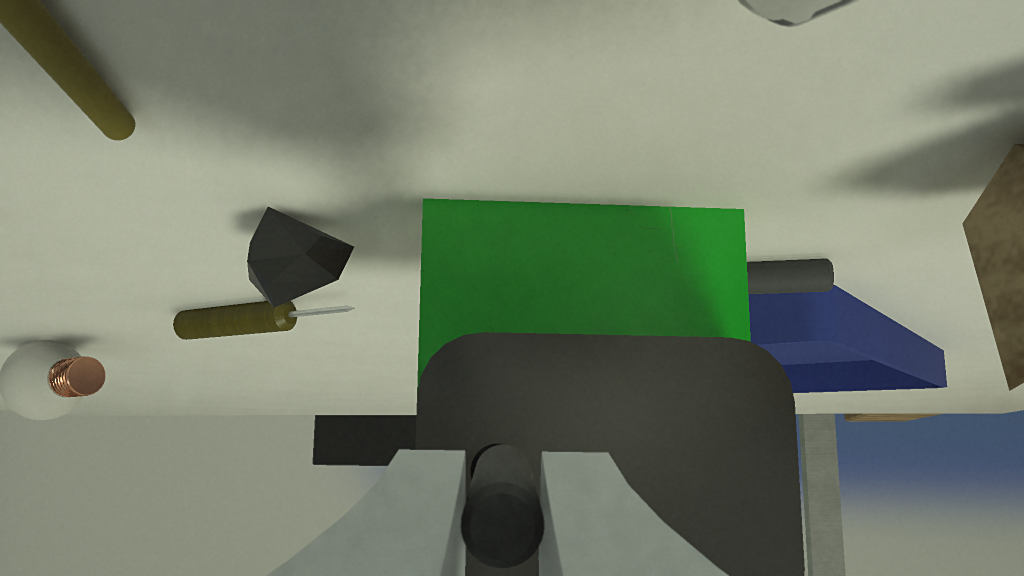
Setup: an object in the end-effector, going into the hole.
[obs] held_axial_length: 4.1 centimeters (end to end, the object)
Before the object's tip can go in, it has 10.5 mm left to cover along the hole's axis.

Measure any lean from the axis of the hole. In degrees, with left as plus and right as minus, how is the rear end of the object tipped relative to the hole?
+5°
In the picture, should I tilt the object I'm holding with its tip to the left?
Yes
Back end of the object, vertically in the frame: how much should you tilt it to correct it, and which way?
6°, up
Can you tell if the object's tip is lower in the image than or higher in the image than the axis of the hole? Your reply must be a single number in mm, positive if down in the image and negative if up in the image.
-0.1
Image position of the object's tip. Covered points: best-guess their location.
[503, 472]
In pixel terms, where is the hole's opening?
[497, 471]
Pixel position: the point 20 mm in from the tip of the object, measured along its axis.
[502, 493]
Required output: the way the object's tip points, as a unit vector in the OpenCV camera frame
[0.00, 0.09, 1.00]
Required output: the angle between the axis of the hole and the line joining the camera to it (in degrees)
4
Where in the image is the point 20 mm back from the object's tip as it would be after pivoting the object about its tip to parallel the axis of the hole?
[516, 476]
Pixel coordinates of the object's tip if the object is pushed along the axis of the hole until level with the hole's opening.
[497, 470]
